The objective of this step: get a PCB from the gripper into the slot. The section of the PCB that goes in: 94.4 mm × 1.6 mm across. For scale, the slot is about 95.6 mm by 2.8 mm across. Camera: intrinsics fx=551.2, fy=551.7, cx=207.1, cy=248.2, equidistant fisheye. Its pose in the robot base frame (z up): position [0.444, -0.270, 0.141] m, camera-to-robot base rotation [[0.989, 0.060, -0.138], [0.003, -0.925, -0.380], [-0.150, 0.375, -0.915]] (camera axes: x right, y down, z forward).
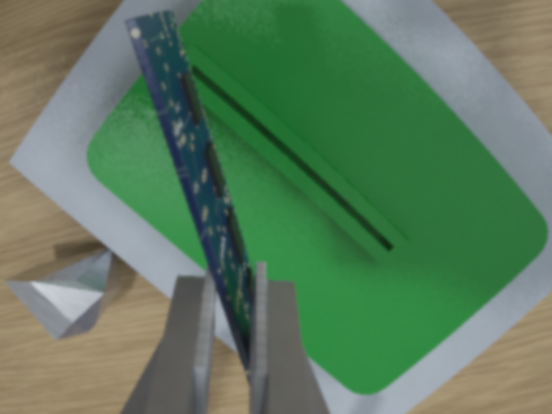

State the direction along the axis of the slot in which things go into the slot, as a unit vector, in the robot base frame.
[0.00, 0.00, -1.00]
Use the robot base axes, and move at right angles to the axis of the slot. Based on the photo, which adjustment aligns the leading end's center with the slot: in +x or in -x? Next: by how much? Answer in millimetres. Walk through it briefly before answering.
Move right ≈ 13.7 mm, along [1.00, 0.00, 0.00]
Move down in the image ≈ 2.3 mm, along [0.00, -1.00, 0.00]
x: 13.7 × 1.0 + 2.3 × 0.0 = 13.7 mm
So: 13.7 mm +x
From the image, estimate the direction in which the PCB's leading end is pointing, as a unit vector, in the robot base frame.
[-0.08, 0.07, -0.99]
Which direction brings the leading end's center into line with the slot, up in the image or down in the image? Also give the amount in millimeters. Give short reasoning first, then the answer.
Leading end at (234, 220), slot at (296, 160)
Gap along the axis ≈ 71.9 mm
Pushed straight in, it lands at (256, 152)
Its miss has a component of 6.4 px up in the image
Scale that way ≈ 2.84 px/mm
Offset = 6.4 / 2.84 = 2.3 mm
So: 2.3 mm down
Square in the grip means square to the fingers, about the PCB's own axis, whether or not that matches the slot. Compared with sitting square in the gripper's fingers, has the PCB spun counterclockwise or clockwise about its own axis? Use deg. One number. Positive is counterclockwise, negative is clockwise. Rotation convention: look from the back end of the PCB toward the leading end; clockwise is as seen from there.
18
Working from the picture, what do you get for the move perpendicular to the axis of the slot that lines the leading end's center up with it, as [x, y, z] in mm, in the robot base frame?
[13.7, -2.2, 0.0]
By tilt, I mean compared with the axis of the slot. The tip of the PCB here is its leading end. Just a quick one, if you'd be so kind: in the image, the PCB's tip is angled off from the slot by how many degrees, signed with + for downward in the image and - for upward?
-4°
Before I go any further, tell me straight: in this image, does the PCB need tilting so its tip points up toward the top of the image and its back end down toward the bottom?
No
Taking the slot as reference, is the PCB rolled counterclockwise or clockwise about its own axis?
clockwise
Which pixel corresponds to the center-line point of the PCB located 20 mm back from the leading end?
(232, 263)
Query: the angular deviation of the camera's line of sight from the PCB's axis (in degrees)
23
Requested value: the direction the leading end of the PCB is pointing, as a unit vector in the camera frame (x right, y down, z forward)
[0.07, -0.44, 0.89]
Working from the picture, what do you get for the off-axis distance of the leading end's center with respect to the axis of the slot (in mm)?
13.9
